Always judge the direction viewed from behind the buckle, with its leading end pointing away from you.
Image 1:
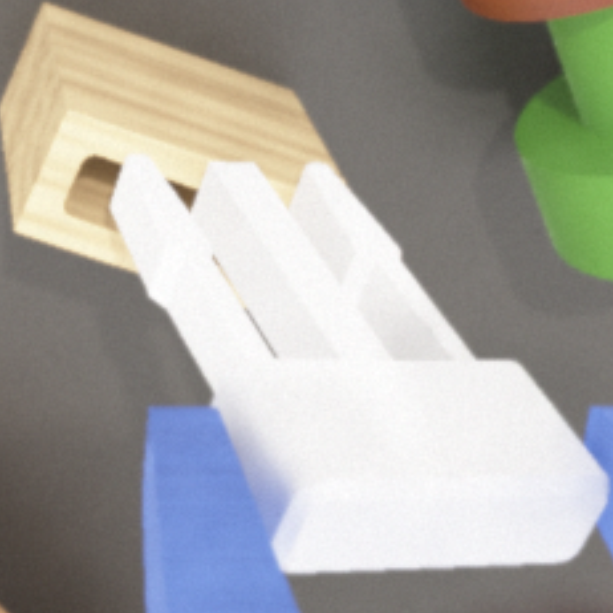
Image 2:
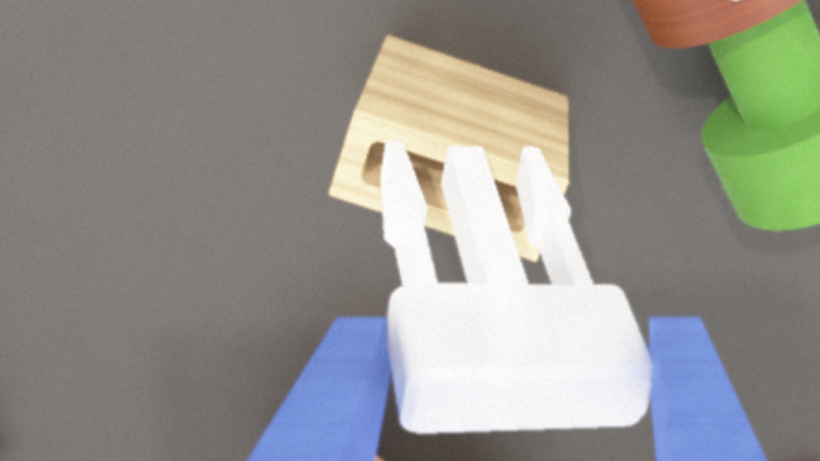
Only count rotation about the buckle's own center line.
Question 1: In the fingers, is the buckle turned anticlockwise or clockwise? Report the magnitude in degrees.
clockwise, 12.1 degrees
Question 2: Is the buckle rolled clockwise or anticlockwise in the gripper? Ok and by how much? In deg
clockwise, 12.1 degrees
